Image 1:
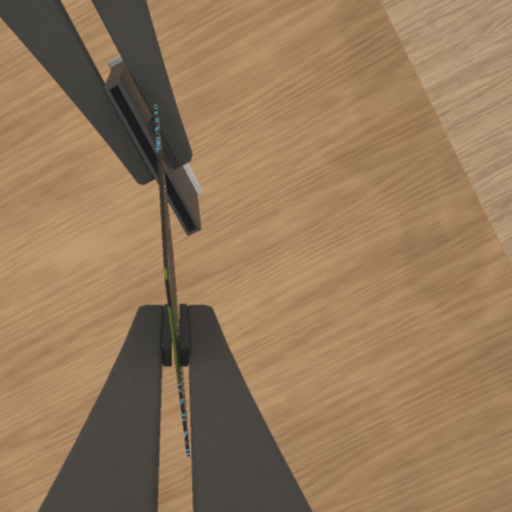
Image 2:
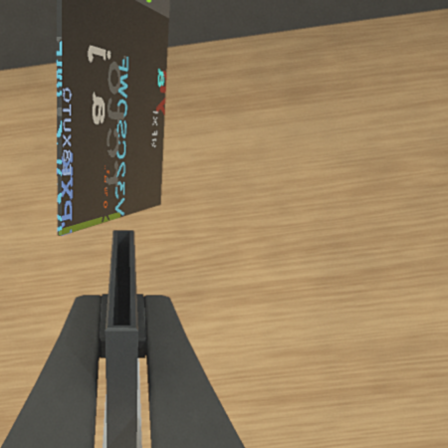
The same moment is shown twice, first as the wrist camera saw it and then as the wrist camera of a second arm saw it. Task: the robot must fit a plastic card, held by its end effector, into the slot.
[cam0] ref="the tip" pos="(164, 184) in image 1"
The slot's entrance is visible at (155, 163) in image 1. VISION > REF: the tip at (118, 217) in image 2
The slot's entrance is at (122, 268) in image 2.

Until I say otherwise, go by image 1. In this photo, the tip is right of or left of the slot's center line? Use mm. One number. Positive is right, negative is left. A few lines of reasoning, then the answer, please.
Tip at (164, 184), slot at (155, 163)
Gap along the axis ≈ 10.1 mm
Pushed straight in, it lands at (164, 173)
Its miss has a component of 9.3 px right
Scale that way ≈ 2.95 px/mm
Offset = 9.3 / 2.95 = 3.2 mm
Answer: 3.2
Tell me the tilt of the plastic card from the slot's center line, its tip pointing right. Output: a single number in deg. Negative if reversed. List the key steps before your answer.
Tip at (164, 184)
50 mm back along its center line: (171, 277)
If it were straight, that would be at (163, 255)
The difference has a component of 8.7 px right
At about 3.9 px/mm, that's 8.7 / 3.9 = 2.2 mm
Its back end leans asin(2.2 / 50) = 3° that way, so its tip points left
Answer: -3
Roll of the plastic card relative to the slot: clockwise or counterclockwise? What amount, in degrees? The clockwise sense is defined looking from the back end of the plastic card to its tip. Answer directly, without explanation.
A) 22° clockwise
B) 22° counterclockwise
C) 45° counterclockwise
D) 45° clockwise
A
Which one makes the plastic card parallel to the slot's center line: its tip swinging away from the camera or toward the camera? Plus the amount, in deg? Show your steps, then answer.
Tip at (164, 184)
50 mm back along its center line: (171, 277)
If it were straight, that would be at (163, 255)
The difference has a component of 22.0 px away from the camera
At about 3.43 px/mm, that's 22.0 / 3.43 = 6.4 mm
Its back end leans asin(6.4 / 50) = 7° that way, so its tip points toward the camera
Answer: 7° away
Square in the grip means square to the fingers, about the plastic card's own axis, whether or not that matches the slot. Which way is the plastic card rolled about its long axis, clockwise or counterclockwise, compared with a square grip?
counterclockwise
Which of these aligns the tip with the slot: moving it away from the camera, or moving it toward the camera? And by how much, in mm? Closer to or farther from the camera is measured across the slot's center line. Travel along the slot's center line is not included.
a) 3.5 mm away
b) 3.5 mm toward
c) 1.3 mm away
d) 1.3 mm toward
b
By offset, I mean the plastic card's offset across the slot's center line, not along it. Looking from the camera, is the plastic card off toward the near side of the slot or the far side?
Far side
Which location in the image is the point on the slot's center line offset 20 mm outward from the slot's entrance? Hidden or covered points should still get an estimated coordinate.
(154, 185)
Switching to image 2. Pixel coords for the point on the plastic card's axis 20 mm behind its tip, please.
(120, 122)
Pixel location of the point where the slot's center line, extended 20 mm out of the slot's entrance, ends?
(123, 176)
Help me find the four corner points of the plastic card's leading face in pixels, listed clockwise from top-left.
(60, 234), (155, 205), (159, 205), (65, 235)
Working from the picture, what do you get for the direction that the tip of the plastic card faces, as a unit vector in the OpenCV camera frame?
[-0.03, 0.97, 0.26]
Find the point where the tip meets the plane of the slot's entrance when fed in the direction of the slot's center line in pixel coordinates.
(118, 261)
